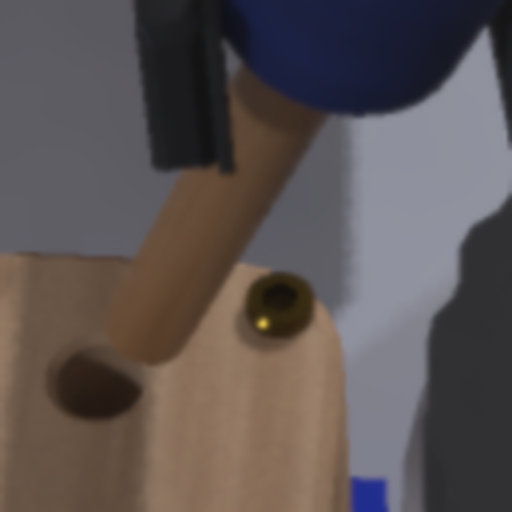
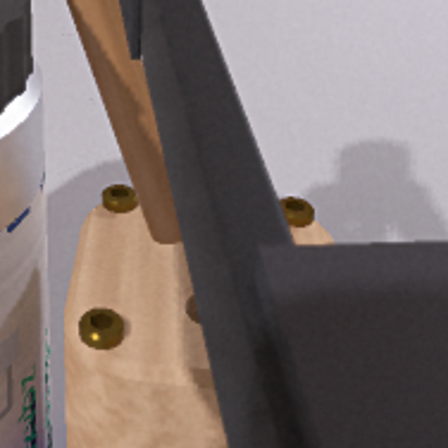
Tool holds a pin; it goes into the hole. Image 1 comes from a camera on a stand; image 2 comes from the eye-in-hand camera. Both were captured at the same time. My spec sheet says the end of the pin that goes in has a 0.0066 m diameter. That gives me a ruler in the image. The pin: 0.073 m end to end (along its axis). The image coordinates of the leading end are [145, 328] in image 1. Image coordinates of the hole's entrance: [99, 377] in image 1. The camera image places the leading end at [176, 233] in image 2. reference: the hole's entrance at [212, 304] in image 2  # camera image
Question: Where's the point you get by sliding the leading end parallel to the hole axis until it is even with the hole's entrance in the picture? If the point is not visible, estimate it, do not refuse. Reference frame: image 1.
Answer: [156, 392]
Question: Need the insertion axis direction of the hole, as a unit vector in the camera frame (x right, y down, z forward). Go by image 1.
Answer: [0.05, 0.53, 0.85]
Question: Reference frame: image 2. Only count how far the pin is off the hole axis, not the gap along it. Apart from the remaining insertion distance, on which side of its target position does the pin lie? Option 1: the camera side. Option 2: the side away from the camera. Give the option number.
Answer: 2
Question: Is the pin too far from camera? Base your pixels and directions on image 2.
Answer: Yes
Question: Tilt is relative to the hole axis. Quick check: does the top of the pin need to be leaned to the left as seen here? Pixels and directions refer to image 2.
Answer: No.
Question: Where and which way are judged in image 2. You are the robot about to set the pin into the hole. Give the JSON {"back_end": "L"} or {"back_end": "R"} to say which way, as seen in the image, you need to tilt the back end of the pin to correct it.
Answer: {"back_end": "R"}
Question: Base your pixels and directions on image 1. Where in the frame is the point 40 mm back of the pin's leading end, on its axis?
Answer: [296, 70]
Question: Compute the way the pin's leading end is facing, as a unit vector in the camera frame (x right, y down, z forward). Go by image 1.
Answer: [-0.29, 0.38, 0.88]
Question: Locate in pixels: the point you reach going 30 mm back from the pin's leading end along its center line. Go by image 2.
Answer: [99, 17]
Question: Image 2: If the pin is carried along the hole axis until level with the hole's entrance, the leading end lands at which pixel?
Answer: [176, 295]
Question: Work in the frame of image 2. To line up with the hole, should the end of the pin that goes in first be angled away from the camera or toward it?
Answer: away
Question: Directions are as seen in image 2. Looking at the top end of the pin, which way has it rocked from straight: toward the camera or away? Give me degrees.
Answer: Away from the camera, 6.8°
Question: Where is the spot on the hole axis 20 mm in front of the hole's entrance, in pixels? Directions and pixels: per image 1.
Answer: [69, 229]
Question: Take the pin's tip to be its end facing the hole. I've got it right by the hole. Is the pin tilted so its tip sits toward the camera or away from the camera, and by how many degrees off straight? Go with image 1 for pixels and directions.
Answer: Tip away from the camera, 12.5°
